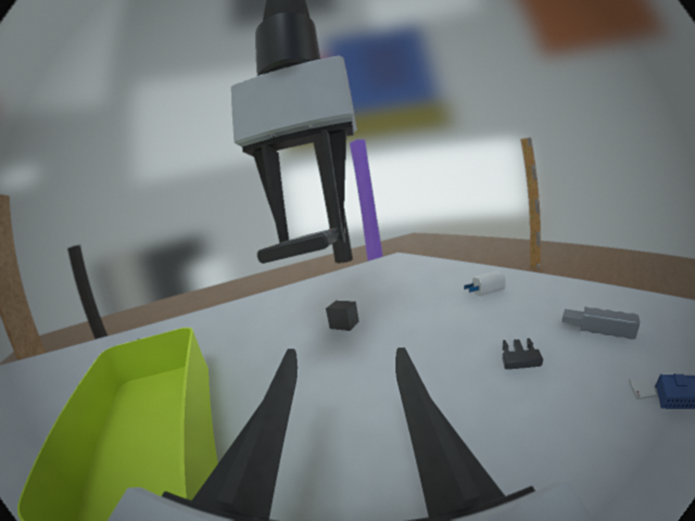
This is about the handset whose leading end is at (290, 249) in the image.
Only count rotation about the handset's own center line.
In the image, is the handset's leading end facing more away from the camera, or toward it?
Toward

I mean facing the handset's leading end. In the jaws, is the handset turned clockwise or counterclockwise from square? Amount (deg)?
Counterclockwise, 5 deg

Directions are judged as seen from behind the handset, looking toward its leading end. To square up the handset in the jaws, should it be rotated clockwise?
No
